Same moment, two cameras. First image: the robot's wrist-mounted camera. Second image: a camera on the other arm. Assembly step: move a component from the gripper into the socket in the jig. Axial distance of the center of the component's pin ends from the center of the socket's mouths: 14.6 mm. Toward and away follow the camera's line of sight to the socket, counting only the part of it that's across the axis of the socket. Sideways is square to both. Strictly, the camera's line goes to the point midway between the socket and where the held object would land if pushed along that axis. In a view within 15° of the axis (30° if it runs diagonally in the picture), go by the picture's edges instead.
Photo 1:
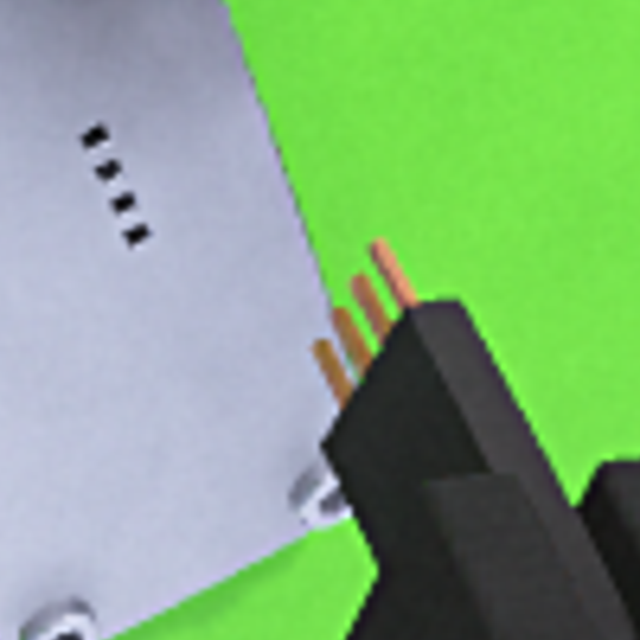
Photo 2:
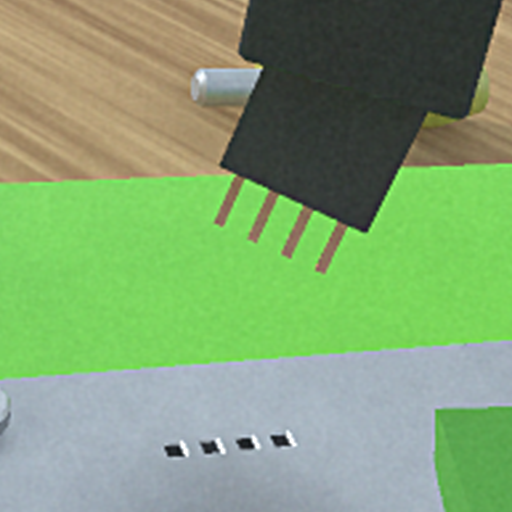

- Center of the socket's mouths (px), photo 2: x=229, y=444
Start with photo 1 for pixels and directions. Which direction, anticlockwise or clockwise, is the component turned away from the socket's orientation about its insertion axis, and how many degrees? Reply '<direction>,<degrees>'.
clockwise,31.7
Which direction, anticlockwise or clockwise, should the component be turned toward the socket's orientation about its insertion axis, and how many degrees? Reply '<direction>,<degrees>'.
anticlockwise,31.7
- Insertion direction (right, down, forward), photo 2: [-0.14, 0.90, 0.41]
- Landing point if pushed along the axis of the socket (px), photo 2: x=245, y=370
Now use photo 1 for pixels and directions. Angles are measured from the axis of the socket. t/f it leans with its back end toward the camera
false
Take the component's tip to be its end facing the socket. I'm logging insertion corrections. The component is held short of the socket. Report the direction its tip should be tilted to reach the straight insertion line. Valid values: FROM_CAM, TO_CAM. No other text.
FROM_CAM
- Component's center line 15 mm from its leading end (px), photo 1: x=440, y=474
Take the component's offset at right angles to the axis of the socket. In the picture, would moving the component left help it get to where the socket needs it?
Yes
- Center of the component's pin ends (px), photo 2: x=269, y=246
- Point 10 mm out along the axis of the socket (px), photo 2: x=246, y=356
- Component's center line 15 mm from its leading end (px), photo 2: x=331, y=116
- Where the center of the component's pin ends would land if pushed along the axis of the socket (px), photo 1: x=260, y=168
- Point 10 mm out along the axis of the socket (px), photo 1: x=170, y=277
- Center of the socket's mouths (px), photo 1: x=117, y=188
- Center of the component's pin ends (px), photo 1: x=346, y=295
